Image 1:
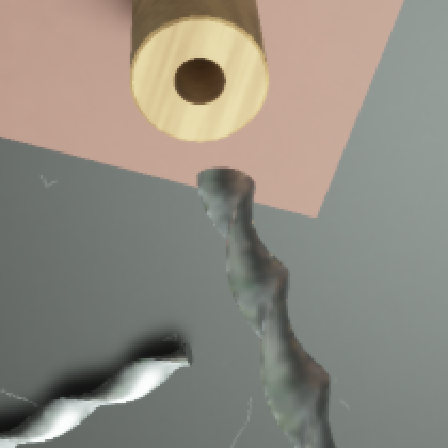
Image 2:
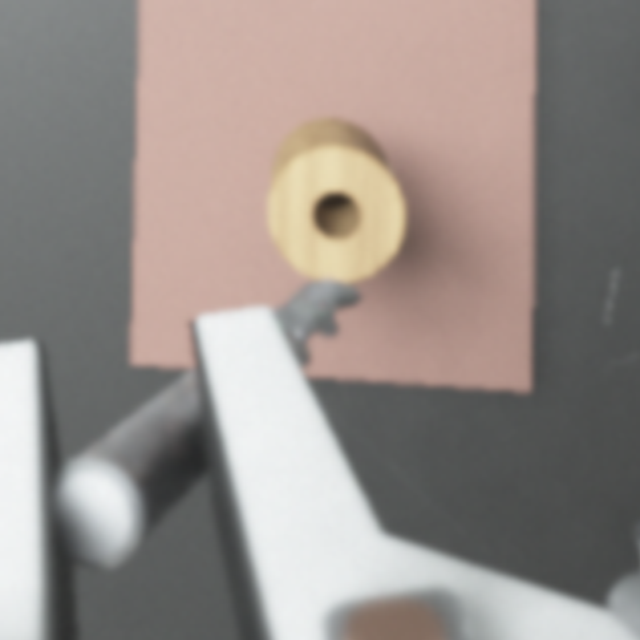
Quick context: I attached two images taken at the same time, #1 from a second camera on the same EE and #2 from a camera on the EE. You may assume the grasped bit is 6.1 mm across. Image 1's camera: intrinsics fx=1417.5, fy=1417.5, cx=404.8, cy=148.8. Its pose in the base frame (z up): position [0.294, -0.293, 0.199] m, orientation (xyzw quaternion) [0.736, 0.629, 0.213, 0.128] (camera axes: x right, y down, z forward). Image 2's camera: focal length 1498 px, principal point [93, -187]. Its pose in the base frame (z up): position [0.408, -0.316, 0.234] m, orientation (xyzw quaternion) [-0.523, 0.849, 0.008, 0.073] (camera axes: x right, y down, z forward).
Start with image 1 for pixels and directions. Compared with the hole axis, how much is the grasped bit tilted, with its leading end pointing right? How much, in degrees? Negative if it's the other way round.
-9
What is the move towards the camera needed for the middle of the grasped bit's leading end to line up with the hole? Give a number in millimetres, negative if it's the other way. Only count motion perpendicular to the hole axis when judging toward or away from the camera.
-2.3
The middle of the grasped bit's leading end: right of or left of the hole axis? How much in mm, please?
1.9 mm right
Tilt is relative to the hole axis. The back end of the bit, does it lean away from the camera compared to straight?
Yes
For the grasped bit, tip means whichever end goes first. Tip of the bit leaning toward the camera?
Yes
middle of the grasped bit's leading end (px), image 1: [223, 177]
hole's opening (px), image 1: [199, 81]
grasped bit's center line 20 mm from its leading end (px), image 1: [265, 295]
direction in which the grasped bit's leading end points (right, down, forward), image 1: [-0.30, -0.56, 0.77]
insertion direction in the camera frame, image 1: [-0.15, -0.46, 0.88]
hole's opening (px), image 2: [336, 215]
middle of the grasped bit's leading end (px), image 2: [334, 296]
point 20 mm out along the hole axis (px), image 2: [340, 249]
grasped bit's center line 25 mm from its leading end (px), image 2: [289, 337]
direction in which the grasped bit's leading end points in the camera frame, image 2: [0.33, 0.14, 0.93]
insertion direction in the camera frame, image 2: [0.13, 0.06, 0.99]
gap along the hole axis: 30.7 mm
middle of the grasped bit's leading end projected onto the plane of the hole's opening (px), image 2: [328, 236]
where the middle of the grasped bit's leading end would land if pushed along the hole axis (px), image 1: [213, 64]
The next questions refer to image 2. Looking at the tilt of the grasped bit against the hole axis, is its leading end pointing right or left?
right
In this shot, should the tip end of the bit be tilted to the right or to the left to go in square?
It should be tilted to the left.
